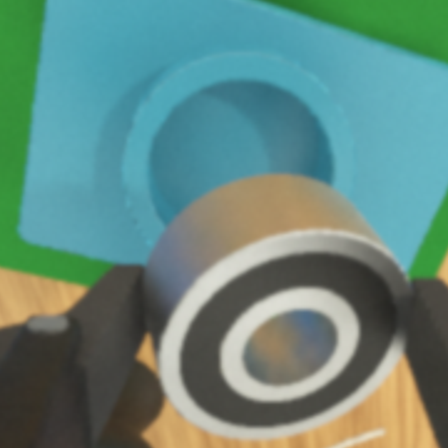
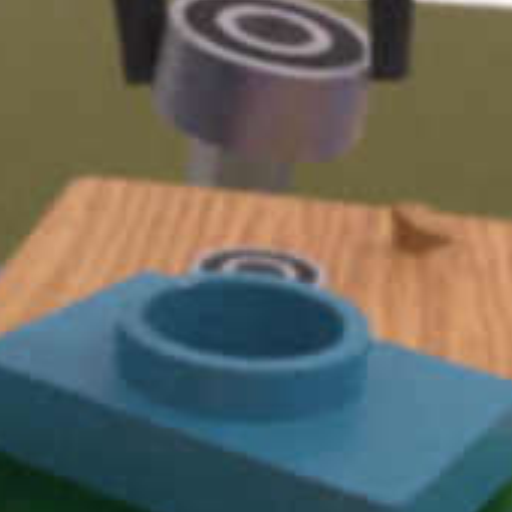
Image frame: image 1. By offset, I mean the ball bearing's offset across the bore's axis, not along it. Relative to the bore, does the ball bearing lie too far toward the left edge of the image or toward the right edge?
It lies too far toward the left edge.
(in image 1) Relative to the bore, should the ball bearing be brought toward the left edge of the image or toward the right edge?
It should be brought toward the right edge.
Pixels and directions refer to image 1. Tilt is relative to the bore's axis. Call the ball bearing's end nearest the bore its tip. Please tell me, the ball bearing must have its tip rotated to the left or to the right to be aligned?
To the right.
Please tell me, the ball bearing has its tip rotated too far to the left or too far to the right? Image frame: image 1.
Too far to the left.
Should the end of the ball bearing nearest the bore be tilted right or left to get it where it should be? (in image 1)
right
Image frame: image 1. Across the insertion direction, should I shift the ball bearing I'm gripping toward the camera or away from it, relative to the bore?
I should shift it toward the camera.
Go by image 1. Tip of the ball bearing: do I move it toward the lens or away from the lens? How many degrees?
Away from the lens, 10°
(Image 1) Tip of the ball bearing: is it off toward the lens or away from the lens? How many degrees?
Toward the lens, 10°
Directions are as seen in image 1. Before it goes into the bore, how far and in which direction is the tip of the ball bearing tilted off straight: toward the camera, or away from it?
10° toward the camera
